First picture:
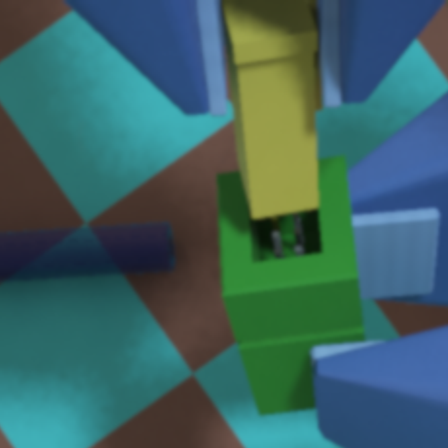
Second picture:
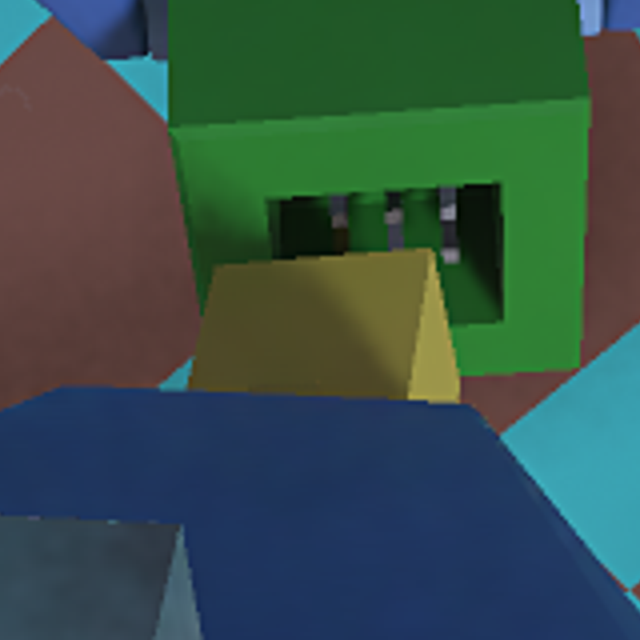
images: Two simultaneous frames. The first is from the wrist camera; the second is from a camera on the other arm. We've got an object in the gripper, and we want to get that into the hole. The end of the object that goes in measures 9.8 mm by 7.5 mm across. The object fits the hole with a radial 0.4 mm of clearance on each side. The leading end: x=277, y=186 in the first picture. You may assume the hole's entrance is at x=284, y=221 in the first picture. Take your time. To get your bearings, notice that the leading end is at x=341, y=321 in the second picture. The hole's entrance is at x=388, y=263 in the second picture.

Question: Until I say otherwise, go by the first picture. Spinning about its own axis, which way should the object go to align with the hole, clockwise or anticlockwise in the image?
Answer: It should go clockwise.

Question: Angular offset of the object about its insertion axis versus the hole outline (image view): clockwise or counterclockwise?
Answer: counterclockwise

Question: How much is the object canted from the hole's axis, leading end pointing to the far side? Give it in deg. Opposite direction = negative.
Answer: -8

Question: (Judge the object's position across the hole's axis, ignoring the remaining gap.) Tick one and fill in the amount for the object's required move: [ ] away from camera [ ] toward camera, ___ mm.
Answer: Toward camera, 2.3 mm

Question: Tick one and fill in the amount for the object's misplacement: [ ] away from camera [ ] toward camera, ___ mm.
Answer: Away from camera, 2.3 mm

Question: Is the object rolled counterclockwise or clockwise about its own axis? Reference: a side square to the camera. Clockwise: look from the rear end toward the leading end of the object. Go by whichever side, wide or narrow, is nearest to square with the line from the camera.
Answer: Counterclockwise

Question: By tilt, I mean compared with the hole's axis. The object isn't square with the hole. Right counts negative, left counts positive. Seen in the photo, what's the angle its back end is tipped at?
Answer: -6°
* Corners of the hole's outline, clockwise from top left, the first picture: x=247, y=191, x=316, y=181, x=322, y=253, x=252, y=262
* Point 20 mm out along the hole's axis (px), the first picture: x=257, y=82
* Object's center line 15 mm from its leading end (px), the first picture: x=268, y=63
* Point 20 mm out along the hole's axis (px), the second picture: x=407, y=616
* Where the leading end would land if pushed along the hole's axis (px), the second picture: x=339, y=269
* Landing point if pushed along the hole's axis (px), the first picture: x=281, y=206

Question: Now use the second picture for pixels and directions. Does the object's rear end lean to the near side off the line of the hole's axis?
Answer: Yes

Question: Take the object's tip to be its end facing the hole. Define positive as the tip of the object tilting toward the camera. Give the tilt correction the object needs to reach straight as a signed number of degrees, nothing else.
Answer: 5
